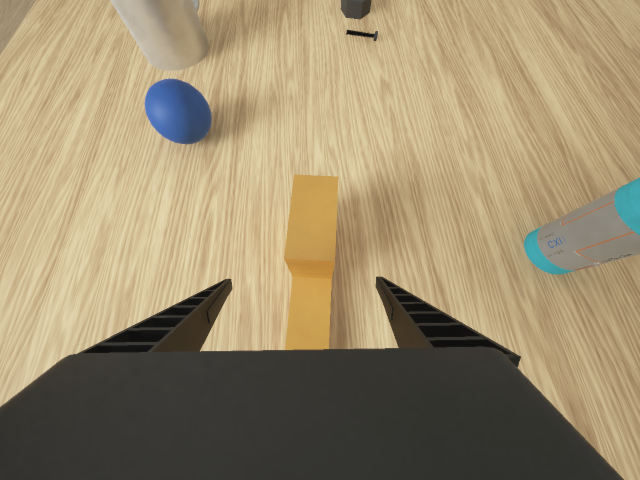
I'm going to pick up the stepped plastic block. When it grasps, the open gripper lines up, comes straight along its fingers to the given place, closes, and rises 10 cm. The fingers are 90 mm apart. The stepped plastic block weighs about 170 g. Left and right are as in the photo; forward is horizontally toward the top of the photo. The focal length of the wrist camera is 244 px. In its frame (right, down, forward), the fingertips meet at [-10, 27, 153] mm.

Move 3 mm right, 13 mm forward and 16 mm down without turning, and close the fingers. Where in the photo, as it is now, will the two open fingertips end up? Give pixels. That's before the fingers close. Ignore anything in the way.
[246, 269] and [374, 267]

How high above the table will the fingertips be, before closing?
48 mm

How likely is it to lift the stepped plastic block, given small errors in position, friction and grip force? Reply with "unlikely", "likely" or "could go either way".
could go either way
